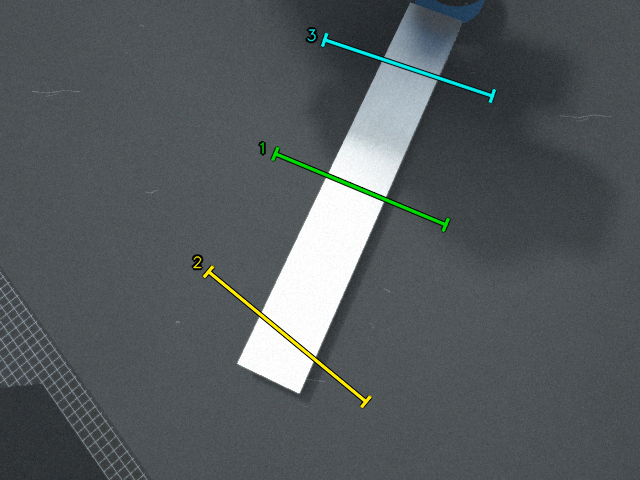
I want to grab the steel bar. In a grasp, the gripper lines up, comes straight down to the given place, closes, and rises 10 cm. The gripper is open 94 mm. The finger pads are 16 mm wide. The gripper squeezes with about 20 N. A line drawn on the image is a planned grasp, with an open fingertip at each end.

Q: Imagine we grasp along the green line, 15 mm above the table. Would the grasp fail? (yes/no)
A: no
